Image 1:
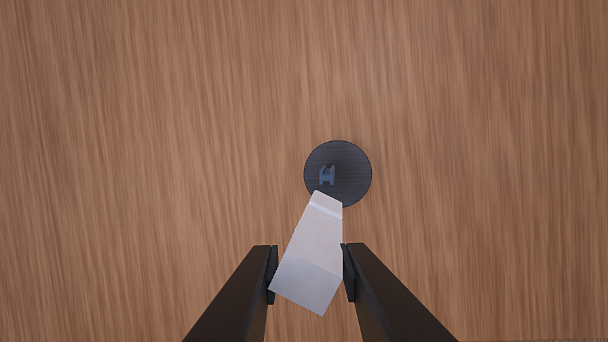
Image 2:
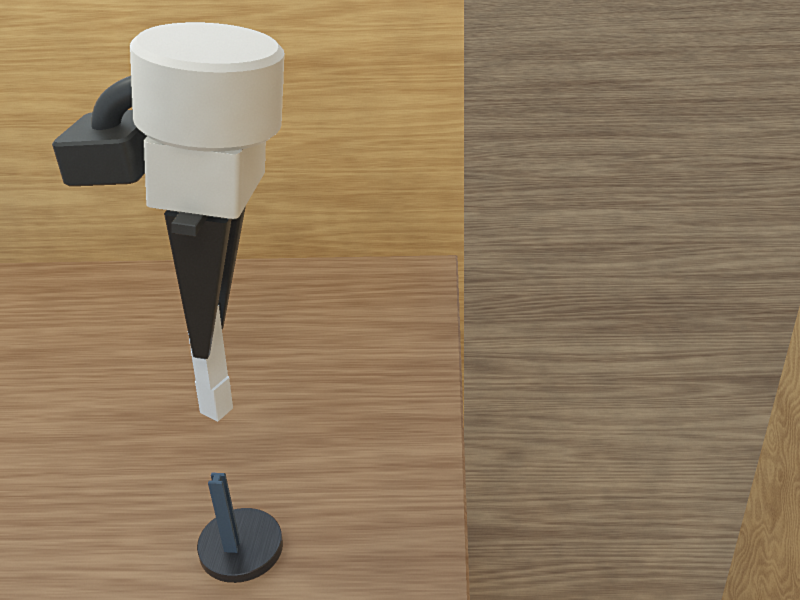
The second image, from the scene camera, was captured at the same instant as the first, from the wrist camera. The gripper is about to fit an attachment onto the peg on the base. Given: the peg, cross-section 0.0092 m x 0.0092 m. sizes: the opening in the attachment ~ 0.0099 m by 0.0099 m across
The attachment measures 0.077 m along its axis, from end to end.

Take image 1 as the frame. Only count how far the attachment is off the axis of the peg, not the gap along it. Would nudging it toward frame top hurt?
No
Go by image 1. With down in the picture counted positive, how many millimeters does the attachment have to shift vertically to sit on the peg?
-9.5 mm
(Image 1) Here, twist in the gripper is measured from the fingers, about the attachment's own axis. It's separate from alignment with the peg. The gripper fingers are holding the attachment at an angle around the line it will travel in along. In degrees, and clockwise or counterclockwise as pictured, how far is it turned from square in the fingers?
27 degrees, clockwise
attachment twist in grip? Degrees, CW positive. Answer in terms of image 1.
+27°
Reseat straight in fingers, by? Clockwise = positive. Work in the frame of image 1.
-27°
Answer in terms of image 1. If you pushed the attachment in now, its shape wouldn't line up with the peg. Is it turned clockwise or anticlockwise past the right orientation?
It's turned clockwise past it.
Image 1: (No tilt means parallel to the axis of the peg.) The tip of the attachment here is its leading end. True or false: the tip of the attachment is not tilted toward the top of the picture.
False
